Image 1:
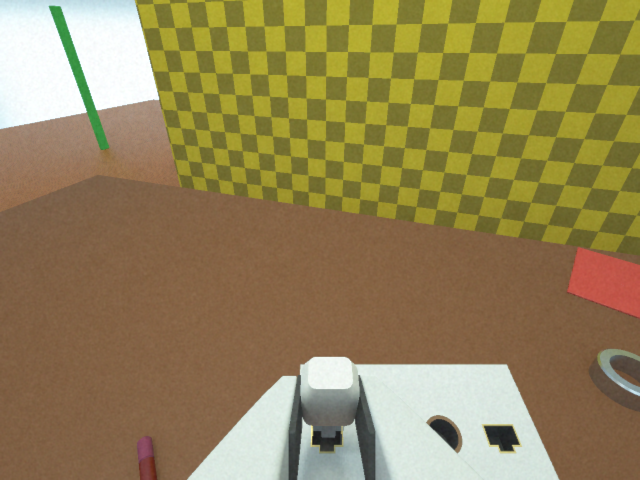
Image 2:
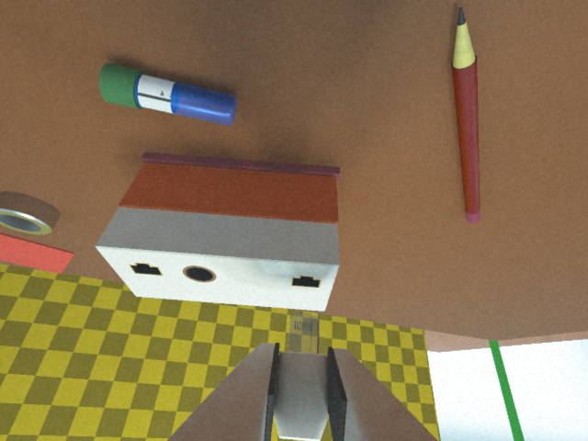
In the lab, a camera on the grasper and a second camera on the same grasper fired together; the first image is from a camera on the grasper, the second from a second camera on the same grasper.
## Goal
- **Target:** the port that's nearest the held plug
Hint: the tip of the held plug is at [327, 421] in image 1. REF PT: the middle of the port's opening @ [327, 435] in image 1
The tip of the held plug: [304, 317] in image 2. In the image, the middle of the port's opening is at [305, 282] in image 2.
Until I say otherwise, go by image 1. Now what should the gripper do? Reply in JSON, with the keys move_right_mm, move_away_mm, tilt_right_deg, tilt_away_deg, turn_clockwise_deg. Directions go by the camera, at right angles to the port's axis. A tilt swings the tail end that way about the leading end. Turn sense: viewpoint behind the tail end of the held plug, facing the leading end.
{"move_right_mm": -0.1, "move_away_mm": 0.1, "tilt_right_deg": 0, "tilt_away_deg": 0, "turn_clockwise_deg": 0}
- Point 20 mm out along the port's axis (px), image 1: [327, 417]
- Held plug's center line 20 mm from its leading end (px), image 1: [328, 399]
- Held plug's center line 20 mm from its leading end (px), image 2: [302, 371]
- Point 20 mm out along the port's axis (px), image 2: [304, 327]
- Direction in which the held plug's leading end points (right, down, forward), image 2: [0.06, -0.76, 0.65]
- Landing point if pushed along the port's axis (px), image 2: [305, 282]
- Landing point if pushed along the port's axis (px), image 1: [327, 435]
